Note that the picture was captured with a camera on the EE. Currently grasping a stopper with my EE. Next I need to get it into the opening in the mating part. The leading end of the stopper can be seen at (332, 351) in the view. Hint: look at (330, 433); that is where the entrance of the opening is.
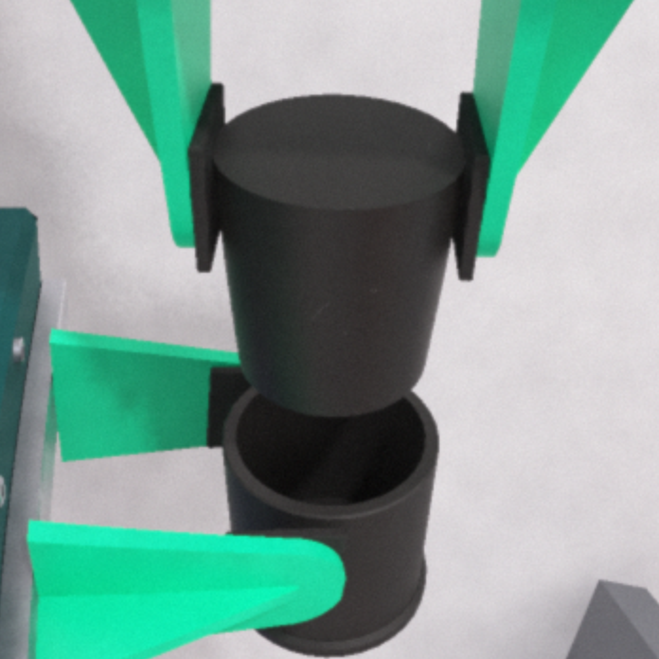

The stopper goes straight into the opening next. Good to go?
Yes. It's lined up and straight, so guide it straight in.
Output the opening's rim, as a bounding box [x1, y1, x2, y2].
[236, 370, 425, 505]
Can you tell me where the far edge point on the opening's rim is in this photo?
(332, 370)
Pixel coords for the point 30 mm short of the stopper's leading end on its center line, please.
(337, 192)
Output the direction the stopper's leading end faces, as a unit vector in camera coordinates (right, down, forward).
[-0.06, 0.74, 0.67]
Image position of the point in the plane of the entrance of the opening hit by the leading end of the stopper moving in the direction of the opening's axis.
(330, 433)
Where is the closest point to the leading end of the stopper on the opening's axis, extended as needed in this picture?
(333, 350)
